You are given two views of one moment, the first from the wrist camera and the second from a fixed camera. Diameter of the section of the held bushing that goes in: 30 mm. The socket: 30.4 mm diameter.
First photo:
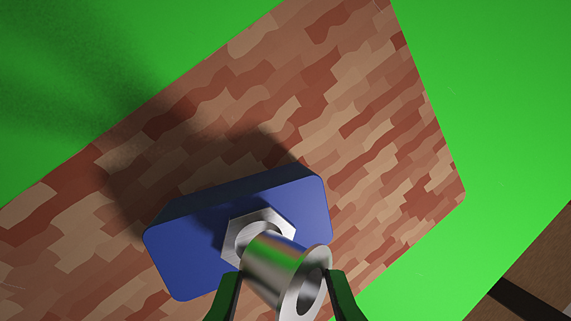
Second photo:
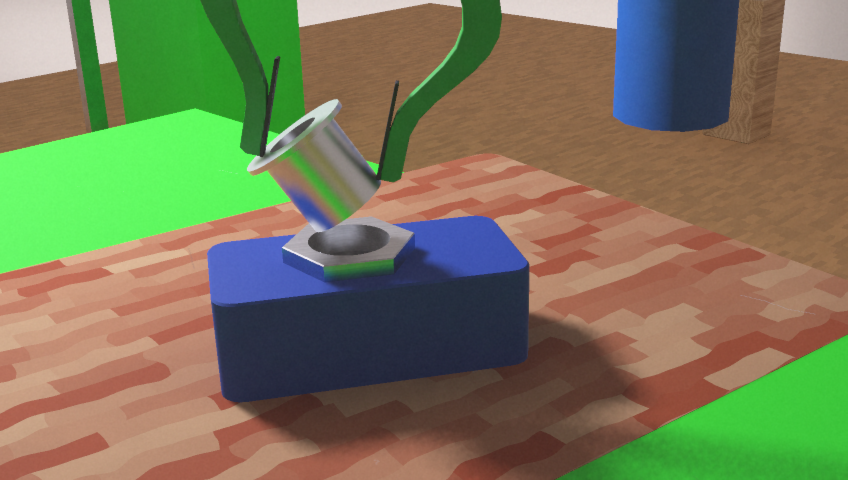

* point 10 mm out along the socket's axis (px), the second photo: (347,214)

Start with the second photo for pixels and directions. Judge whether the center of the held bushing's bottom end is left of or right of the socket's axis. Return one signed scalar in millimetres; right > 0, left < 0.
0.3

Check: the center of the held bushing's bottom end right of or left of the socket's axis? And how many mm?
right, 0.3 mm
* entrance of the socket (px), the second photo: (349,239)

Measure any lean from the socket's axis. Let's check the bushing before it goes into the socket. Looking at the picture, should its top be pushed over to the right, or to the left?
Right

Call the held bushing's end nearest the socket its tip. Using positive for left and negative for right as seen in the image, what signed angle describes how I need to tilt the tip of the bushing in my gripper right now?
33.9°
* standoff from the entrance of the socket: 14.0 mm
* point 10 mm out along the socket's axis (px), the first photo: (261,253)

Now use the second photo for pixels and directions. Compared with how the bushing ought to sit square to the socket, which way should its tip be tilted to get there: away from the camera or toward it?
Away from the camera

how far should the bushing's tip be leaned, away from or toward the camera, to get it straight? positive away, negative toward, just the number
+3.7°
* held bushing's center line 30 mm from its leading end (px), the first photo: (305,287)
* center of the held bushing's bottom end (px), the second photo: (347,205)
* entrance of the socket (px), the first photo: (259,243)
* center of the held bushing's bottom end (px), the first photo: (261,256)
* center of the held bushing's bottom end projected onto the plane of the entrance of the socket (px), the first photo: (258,241)
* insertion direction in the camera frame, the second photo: [0.02, 0.92, 0.38]
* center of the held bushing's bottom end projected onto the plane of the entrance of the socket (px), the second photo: (349,241)
